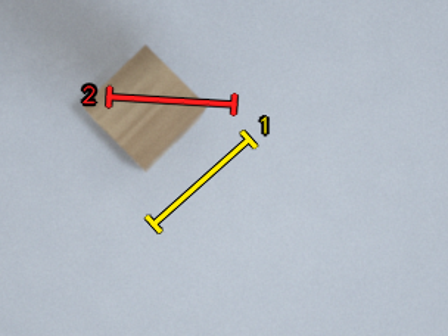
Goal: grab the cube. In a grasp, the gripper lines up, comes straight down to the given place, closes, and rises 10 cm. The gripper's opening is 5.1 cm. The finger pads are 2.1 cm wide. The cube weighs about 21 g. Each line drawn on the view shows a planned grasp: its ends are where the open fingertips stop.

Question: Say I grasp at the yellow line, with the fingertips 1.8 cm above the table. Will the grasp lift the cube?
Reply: No.
